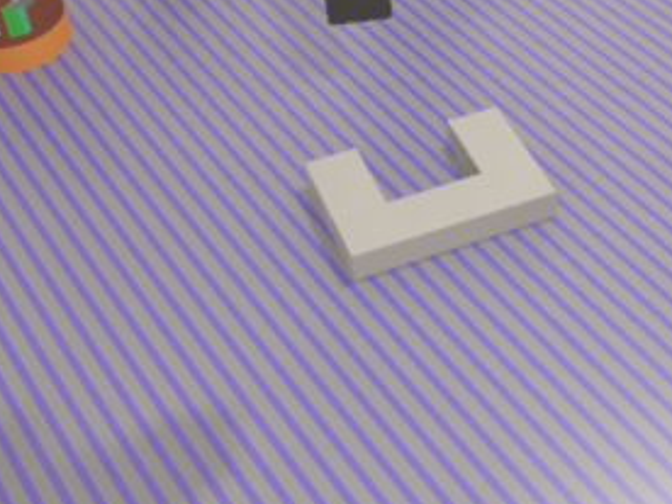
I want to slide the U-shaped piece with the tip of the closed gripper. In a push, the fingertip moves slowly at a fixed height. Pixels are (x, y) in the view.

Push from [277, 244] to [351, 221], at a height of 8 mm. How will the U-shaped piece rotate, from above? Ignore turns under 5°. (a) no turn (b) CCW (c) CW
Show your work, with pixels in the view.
In the view, it goes mostly right.
The center of mass is at [433, 196].
The push's line passes through the center of mass.
Pushing right, through the center of mass, slides it with almost no turn.
Answer: a
